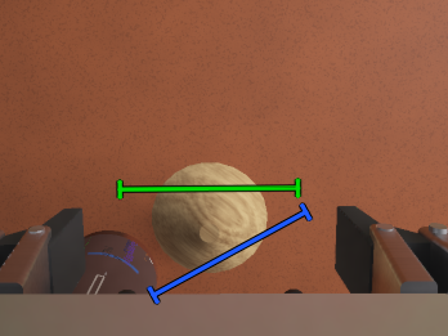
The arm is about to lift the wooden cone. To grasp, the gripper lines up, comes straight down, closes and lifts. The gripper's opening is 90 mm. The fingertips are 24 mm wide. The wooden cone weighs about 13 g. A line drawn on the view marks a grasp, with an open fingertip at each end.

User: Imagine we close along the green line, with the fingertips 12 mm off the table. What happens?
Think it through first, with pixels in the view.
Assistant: Open fingertips: (119, 189) and (297, 187)
Way in: clear.
The fingers overlap it by 4 mm from their tips.
They meet a corner or a slope.
That's too steep for friction to hold.
Answer: It slips out of the fingers as they lift.
